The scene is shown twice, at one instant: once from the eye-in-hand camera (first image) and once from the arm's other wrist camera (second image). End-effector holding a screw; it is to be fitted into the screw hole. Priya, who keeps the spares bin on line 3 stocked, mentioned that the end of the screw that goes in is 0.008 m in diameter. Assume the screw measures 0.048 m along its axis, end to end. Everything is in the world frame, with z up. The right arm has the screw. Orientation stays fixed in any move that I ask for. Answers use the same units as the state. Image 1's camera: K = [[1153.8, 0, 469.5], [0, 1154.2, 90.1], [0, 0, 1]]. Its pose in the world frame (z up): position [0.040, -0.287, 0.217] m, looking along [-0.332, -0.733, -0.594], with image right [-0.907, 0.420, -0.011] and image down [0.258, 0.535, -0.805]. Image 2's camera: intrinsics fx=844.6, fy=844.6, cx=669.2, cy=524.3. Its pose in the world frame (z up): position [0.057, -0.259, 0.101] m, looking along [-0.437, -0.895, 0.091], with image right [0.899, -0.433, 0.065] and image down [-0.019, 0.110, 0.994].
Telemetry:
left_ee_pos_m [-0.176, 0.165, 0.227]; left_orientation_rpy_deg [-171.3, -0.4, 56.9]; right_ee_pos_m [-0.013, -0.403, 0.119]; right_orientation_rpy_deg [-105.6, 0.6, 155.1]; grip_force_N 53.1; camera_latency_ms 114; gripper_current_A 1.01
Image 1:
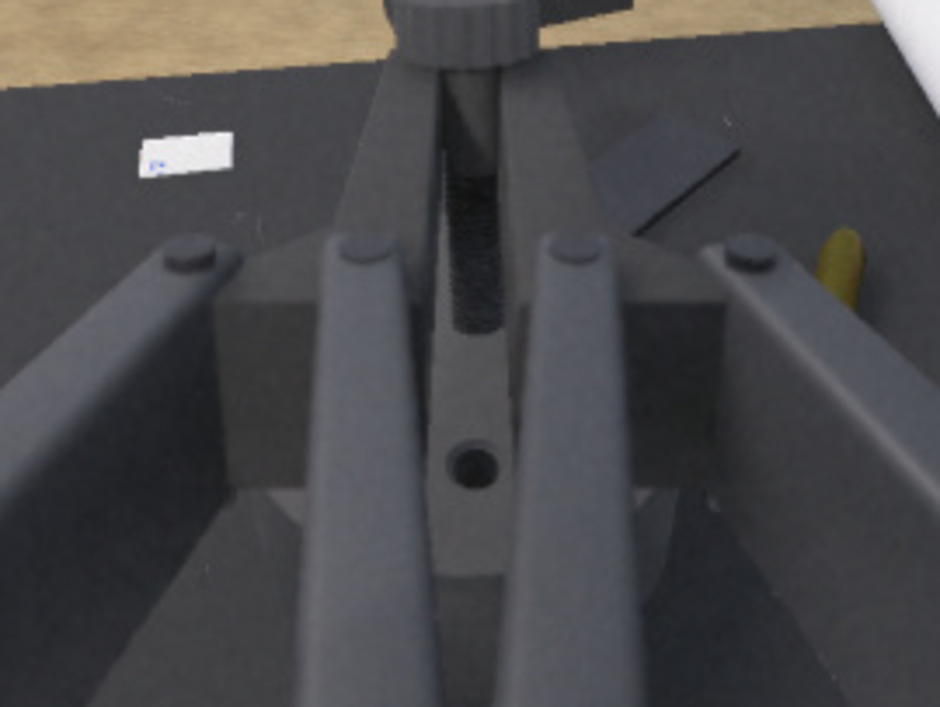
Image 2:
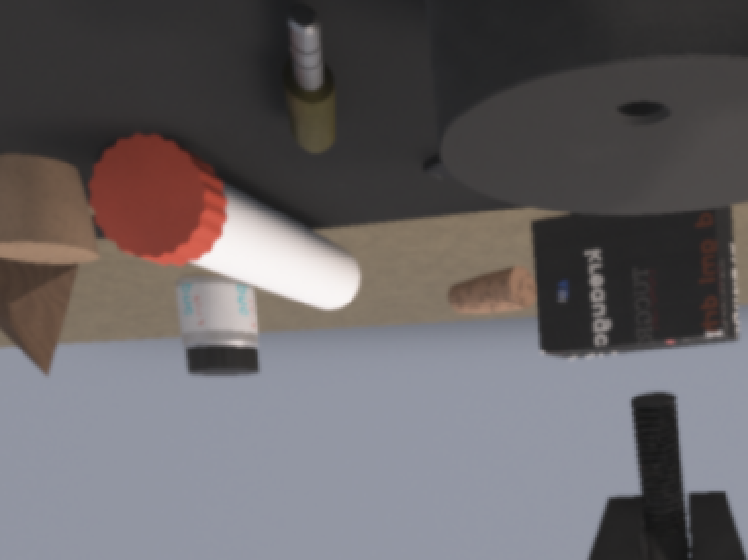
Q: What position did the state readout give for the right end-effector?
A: [-0.013, -0.403, 0.119]
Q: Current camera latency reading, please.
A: 114 ms
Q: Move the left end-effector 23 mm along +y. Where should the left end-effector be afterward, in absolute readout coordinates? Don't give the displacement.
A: [-0.176, 0.188, 0.227]
